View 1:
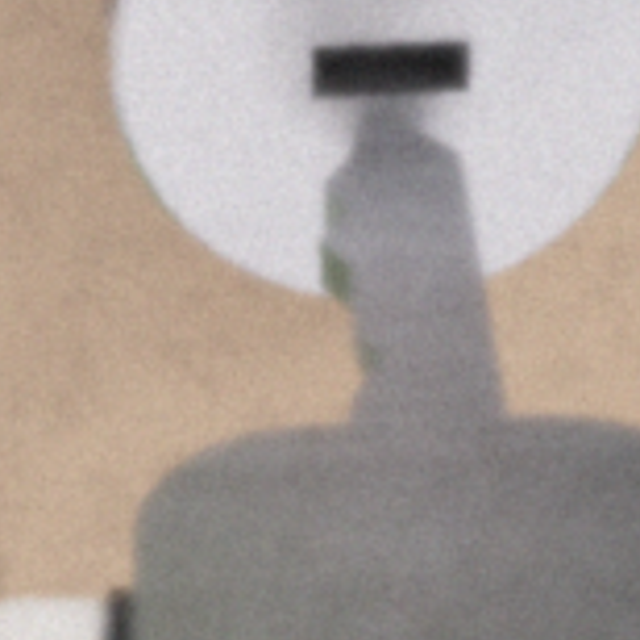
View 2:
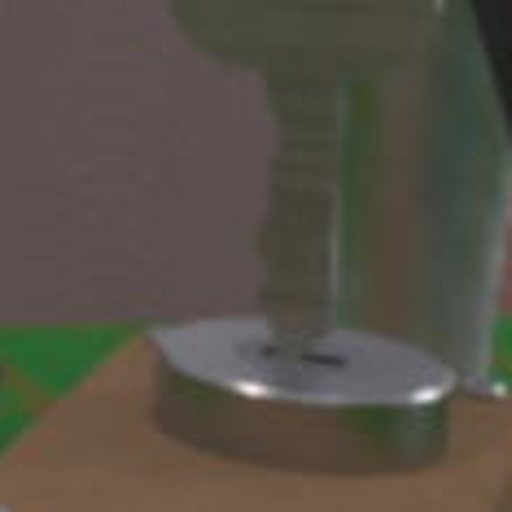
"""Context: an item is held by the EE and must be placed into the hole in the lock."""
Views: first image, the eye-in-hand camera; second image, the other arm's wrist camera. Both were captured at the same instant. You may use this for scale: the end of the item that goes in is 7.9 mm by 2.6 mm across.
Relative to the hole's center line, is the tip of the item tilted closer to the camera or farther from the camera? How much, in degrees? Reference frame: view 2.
2° closer
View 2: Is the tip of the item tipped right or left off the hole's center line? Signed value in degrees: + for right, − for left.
3
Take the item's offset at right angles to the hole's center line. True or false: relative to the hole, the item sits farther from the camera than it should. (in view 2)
False
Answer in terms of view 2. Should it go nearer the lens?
No
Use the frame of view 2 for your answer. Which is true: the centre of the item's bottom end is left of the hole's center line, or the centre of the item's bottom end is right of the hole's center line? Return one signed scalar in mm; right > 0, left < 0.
-1.3
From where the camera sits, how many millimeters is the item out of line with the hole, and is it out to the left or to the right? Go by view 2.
1.3 mm, to the left
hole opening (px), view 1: (391, 68)
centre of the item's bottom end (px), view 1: (380, 147)
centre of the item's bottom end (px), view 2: (289, 356)
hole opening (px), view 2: (303, 357)
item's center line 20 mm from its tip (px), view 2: (297, 151)
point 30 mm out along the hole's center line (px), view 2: (329, 55)
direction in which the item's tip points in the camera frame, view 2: [-0.03, 1.00, 0.03]
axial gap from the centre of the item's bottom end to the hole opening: 0.9 mm
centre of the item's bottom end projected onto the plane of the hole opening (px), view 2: (288, 365)
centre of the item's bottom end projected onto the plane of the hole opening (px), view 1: (379, 139)
